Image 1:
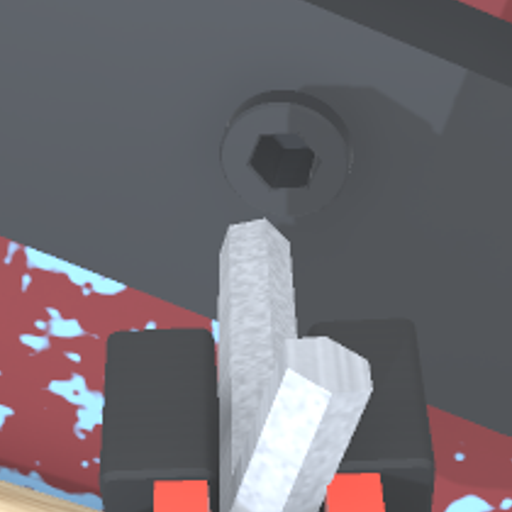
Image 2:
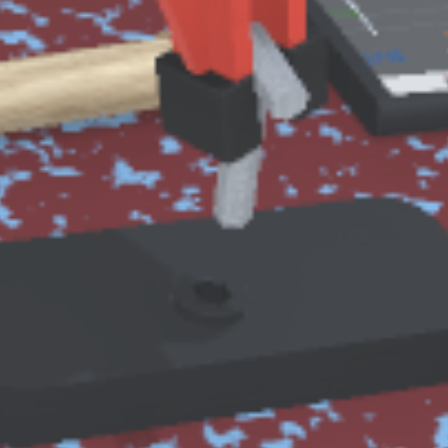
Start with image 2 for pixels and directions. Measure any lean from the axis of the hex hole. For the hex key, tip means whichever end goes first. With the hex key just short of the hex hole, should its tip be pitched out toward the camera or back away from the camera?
Out toward the camera
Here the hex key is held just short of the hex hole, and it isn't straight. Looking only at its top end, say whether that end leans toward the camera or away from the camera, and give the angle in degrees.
Toward the camera, 13°
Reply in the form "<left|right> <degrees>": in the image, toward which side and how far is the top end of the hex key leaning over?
left 2
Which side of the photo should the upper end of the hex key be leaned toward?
The right.
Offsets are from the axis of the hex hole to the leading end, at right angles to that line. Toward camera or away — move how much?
1 mm away from the camera.
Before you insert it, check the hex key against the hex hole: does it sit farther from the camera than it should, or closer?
Closer
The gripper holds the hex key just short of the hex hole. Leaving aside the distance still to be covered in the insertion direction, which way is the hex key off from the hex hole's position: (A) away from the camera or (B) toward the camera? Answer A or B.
B
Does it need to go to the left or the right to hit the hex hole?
left
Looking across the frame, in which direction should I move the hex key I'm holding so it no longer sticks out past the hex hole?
To the left.
